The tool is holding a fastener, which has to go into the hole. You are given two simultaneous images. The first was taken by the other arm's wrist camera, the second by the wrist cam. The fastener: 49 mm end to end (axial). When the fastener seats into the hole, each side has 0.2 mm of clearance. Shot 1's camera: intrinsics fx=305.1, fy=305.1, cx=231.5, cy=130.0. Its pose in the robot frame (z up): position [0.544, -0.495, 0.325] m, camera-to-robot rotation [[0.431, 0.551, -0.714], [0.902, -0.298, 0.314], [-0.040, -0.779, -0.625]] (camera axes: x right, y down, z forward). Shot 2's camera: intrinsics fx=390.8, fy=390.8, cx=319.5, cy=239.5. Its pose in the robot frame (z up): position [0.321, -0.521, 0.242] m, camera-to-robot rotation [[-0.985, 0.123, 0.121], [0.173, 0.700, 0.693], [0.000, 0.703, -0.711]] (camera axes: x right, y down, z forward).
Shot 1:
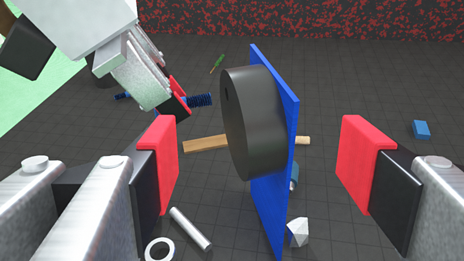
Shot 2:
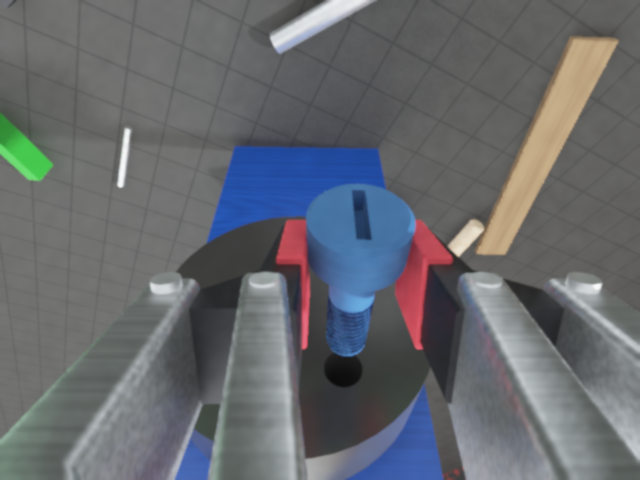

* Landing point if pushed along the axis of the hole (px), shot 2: (342, 362)
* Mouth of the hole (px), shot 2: (343, 368)
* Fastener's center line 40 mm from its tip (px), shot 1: (164, 106)
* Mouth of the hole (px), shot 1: (226, 94)
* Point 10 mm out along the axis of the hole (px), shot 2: (345, 352)
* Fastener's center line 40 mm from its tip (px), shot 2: (357, 243)
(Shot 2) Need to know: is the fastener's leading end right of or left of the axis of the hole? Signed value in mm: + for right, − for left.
-0.3
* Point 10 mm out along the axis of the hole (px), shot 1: (215, 96)
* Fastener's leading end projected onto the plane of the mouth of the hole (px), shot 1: (226, 96)
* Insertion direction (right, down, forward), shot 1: [0.97, -0.19, 0.17]
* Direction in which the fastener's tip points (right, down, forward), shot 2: [-0.02, 0.71, 0.70]
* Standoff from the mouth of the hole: 14.4 mm
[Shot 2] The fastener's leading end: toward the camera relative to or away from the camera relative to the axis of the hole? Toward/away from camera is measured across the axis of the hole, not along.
Away
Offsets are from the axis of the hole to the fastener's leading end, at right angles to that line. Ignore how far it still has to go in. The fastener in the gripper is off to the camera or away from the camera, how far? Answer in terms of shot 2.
Away from the camera, 2.0 mm.
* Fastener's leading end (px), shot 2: (345, 338)
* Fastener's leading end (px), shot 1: (210, 98)
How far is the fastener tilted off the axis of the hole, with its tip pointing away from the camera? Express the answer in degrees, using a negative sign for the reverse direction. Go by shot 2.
0.0
